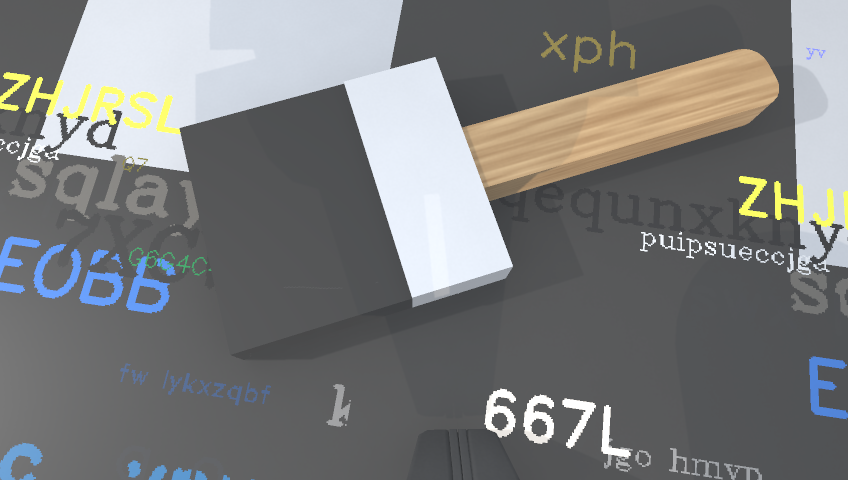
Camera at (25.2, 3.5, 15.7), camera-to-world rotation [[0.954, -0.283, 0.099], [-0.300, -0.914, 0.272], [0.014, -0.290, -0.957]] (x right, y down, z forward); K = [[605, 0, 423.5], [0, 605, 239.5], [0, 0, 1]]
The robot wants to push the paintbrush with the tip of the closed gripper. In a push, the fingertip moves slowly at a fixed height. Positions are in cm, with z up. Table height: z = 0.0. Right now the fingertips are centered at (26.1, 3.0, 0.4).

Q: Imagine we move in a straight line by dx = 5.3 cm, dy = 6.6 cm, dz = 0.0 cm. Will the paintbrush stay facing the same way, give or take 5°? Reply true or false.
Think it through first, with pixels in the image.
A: The push goes from (457, 435) to (561, 138).
In the image, it goes mostly up.
The center of mass is at (435, 176).
The push's line passes right of the center of mass.
Pushing up, right of the center of mass, turns it counterclockwise.
Answer: false
